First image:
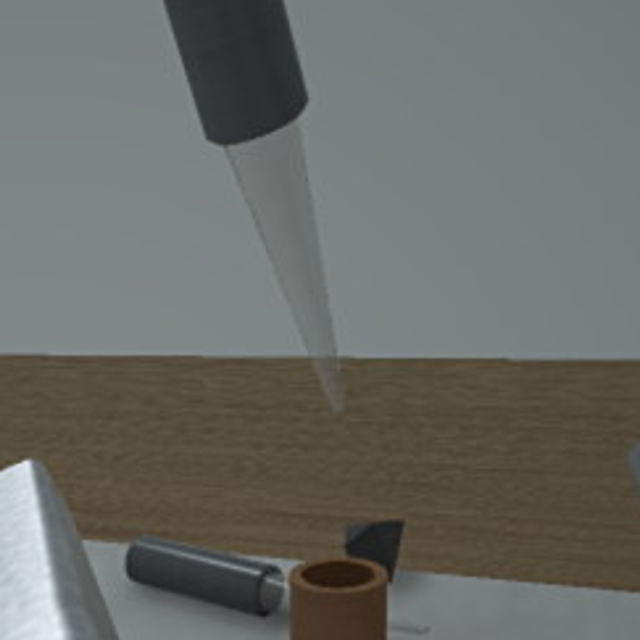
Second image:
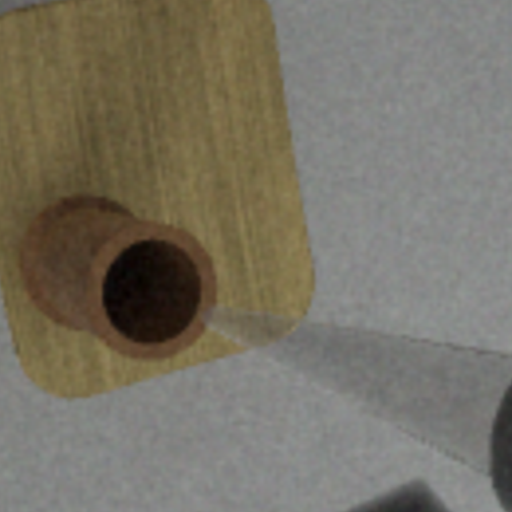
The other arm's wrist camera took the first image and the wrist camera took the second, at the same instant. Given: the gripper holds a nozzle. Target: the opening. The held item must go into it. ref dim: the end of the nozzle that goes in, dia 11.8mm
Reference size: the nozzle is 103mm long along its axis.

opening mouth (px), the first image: x=337, y=574
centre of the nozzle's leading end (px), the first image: x=339, y=409
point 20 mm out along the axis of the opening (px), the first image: x=338, y=470
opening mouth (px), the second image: x=152, y=292
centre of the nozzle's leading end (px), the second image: x=211, y=315
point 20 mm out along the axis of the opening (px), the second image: x=187, y=307
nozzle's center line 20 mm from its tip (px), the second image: x=323, y=354
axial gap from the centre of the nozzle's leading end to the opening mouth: 31.0 mm
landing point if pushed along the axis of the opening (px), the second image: x=152, y=290
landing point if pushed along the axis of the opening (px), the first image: x=338, y=574
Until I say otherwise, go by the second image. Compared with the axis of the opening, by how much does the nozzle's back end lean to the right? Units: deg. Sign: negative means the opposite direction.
18.3
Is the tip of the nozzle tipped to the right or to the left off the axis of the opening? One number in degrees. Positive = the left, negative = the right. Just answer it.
18.3
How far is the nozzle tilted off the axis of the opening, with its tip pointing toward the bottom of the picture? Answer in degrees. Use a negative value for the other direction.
-7.4
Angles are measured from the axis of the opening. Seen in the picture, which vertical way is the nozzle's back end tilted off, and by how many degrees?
Down, 7.4°
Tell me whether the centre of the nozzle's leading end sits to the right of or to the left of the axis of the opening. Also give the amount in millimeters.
0.1 mm right
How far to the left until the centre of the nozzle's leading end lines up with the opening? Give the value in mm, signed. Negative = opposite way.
0.1
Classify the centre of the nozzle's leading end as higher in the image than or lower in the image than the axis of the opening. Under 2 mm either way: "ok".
ok
